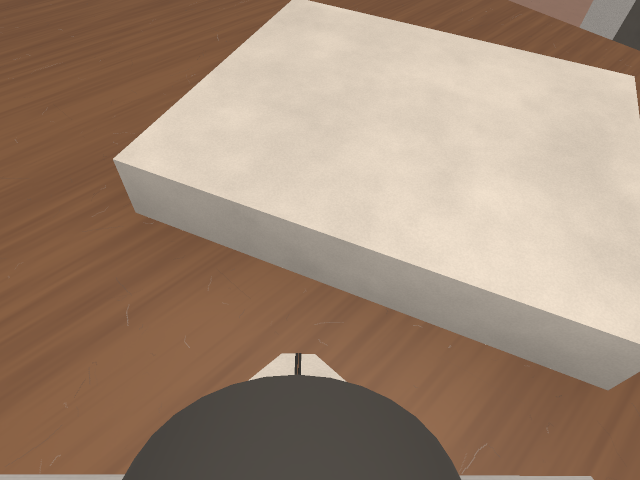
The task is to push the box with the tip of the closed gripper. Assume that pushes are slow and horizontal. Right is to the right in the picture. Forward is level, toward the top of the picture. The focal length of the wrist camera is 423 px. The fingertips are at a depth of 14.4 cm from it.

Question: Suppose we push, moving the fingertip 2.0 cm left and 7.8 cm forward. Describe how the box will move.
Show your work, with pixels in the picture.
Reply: The push goes from (298, 363) to (259, 195).
In the picture, it goes mostly up.
The center of mass is at (407, 138).
The push's line passes left of the center of mass.
Pushing up, left of the center of mass, turns it clockwise.
Answer: It slides, and turns clockwise by about 10° (seen from above).

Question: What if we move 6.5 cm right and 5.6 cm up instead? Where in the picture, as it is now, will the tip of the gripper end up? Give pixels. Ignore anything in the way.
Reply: (565, 278)

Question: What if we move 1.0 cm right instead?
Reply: (327, 363)

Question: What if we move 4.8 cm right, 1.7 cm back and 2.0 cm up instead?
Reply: (466, 395)
